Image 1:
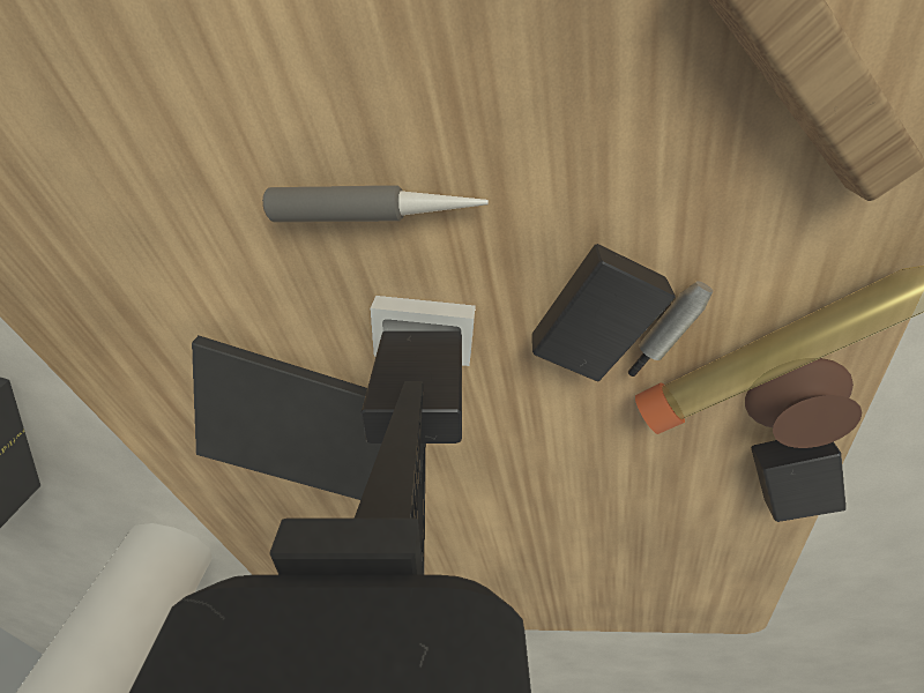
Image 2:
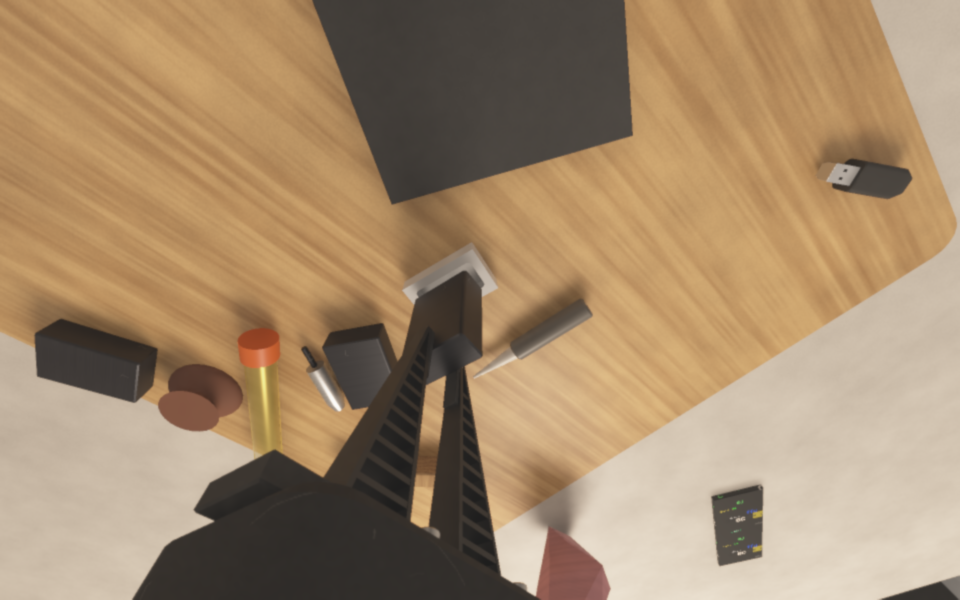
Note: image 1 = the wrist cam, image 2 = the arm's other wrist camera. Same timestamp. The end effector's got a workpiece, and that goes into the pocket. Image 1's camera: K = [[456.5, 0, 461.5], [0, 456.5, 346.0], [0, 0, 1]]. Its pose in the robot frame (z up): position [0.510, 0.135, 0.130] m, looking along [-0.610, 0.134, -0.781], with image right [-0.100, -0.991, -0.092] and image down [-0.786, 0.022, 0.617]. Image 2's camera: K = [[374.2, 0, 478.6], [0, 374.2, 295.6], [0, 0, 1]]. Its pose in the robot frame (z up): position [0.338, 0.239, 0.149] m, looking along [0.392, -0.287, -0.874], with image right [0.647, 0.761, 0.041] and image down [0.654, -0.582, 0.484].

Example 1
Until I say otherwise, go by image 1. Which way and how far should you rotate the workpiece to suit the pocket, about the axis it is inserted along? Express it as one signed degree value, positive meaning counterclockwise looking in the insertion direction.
-4°
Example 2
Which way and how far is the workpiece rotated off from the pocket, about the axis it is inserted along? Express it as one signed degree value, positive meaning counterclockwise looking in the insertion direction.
+4°
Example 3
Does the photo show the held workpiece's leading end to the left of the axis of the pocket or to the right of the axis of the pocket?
Right
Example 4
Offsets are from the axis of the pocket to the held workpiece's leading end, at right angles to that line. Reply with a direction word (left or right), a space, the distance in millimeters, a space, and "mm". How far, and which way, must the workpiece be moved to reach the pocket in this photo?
left 1.1 mm
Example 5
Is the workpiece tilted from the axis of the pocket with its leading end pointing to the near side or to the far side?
Far side
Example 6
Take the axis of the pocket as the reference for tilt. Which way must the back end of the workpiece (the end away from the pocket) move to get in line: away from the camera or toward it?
Away from the camera
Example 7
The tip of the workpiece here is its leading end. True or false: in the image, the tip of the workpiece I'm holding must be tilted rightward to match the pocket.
True
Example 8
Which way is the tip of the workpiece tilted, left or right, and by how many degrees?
Left, 4 degrees
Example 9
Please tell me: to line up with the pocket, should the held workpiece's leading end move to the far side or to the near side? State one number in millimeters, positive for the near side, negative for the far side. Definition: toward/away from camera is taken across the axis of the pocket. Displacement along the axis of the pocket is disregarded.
-0.3
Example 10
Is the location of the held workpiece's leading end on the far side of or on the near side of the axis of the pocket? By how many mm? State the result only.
0.3 mm to the near side
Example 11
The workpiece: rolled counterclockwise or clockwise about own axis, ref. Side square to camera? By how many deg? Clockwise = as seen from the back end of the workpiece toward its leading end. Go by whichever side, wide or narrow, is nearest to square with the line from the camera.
9° counterclockwise
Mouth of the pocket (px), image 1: [421, 338]
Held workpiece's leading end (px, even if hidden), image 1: [422, 345]
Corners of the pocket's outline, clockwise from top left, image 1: [382, 318], [461, 326], [459, 356], [383, 348]
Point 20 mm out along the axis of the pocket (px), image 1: [413, 370]
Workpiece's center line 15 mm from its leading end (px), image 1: [419, 368]
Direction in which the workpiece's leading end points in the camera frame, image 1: [0.00, -0.57, 0.82]
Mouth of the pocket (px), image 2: [450, 289]
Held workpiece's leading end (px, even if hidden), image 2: [448, 294]
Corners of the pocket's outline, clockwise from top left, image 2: [414, 292], [469, 261], [485, 285], [432, 315]
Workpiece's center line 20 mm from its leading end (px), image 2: [445, 320]
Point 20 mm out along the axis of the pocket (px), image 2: [449, 309]
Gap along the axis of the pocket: 4.8 mm
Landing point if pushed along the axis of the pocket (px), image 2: [448, 290]
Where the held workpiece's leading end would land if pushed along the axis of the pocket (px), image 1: [424, 338]
